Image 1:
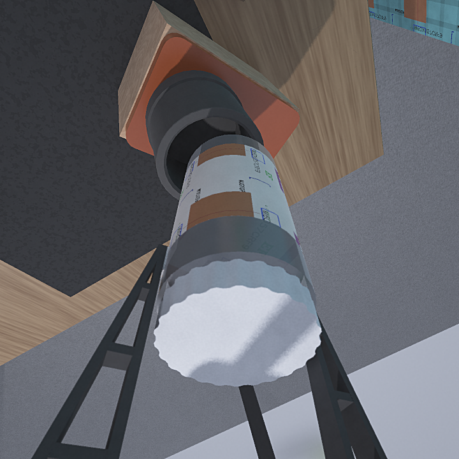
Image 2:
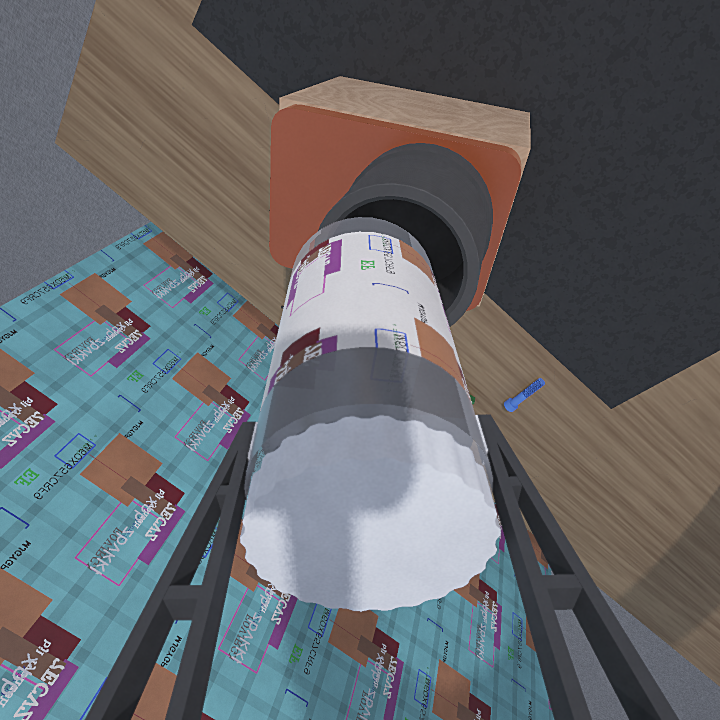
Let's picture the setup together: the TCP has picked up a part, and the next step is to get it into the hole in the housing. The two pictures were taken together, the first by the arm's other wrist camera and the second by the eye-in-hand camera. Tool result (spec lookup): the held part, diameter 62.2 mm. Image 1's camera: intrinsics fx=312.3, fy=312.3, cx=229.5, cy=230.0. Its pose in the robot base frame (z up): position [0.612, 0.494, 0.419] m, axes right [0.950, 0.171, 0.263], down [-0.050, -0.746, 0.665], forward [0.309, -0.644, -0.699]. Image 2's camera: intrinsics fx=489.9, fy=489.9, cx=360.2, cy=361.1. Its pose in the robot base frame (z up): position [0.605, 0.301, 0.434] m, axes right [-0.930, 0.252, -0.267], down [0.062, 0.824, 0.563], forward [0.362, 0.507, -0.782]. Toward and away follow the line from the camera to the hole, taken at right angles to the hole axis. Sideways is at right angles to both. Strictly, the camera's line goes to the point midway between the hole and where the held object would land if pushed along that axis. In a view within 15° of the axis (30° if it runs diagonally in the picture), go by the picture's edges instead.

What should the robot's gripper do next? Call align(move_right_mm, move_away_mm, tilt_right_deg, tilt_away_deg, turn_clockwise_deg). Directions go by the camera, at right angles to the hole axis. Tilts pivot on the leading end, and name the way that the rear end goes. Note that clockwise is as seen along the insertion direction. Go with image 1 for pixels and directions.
align(-7.6, -7.0, 11, 12, 0)
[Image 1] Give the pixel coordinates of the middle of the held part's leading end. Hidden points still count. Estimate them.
(231, 177)
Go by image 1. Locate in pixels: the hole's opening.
(212, 162)
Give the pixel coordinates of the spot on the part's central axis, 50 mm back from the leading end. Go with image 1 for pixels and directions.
(232, 218)
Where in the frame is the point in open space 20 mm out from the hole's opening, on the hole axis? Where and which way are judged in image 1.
(219, 178)
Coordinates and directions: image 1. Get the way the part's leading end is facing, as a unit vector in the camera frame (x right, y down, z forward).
[-0.01, -0.59, 0.81]
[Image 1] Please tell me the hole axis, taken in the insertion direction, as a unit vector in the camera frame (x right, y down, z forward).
[-0.26, -0.66, 0.70]
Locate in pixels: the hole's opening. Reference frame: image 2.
(392, 270)
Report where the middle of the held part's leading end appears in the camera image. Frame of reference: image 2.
(362, 284)
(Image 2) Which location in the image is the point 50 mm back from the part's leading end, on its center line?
(364, 348)
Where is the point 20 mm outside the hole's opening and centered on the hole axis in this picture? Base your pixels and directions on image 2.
(382, 289)
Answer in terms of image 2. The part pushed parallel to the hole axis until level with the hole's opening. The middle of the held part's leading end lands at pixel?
(371, 269)
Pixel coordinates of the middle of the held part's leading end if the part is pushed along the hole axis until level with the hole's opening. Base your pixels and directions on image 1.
(225, 165)
